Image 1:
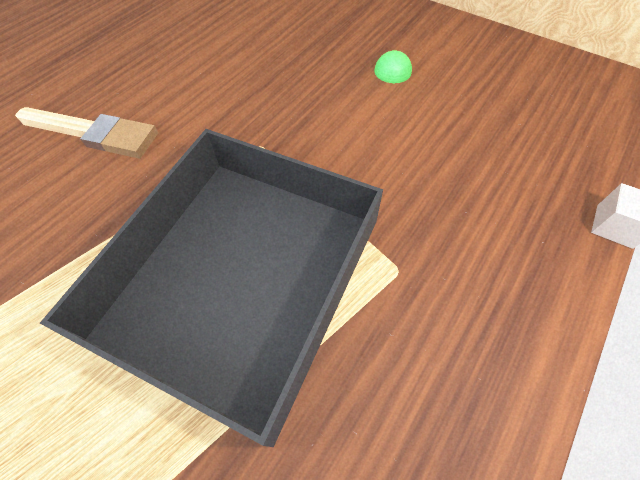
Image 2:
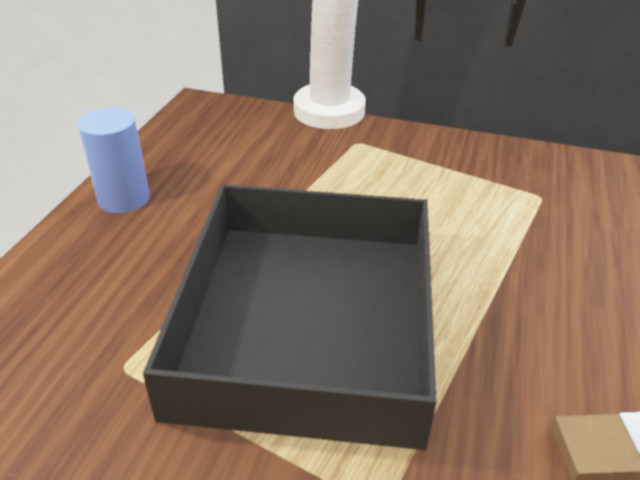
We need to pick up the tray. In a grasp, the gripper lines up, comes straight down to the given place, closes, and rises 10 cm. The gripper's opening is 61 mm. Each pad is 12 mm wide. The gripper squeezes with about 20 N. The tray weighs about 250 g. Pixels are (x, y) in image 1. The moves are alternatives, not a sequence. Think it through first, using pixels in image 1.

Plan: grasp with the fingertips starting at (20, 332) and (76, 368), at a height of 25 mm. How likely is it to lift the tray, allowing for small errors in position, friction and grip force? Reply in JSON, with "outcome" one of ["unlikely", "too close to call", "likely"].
Way in: clear.
Between the pads: nothing. They close 8 mm to the side of it.
Answer: {"outcome": "unlikely"}

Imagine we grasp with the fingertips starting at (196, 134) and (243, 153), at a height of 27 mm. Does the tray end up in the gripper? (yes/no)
Way in: a finger hits the tray at (239, 140).
Answer: no

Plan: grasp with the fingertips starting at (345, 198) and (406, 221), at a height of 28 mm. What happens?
Way in: a finger hits the tray at (349, 177).
Answer: A finger hits the tray on the way in.
